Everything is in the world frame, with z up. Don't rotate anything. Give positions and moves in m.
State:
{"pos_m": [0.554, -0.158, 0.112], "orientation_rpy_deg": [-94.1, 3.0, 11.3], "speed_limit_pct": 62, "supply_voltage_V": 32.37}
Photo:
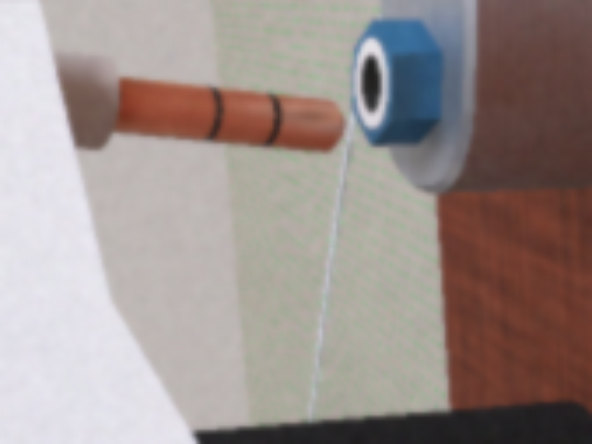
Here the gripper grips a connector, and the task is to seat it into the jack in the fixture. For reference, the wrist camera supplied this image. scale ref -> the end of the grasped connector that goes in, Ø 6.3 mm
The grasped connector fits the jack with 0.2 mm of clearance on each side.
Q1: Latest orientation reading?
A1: [-94.1, 3.0, 11.3]
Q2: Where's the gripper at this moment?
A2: [0.554, -0.158, 0.112]
